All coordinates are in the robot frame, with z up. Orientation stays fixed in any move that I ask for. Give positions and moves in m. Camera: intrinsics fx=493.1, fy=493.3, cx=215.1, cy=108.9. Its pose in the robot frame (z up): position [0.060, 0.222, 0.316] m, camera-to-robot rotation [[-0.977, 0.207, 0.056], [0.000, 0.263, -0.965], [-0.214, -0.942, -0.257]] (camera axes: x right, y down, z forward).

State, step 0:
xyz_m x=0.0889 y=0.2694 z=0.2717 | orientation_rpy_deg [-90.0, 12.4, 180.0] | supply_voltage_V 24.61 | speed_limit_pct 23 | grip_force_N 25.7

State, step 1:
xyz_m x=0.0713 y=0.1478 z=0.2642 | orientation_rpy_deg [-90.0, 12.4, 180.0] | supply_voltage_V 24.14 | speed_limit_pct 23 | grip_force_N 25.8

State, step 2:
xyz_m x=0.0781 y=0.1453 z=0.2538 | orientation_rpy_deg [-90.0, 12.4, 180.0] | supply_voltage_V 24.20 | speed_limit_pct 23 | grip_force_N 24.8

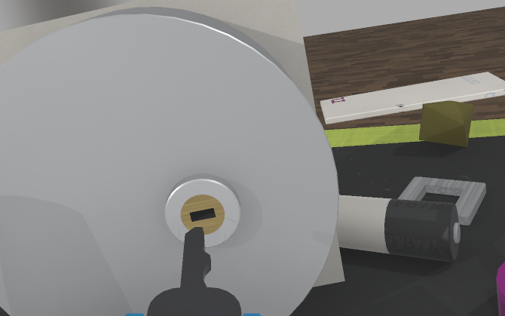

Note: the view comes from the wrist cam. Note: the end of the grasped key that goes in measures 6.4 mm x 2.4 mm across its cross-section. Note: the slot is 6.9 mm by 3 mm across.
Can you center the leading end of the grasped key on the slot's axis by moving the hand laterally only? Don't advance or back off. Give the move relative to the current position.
x=0.0001 y=0.0000 z=-0.0032
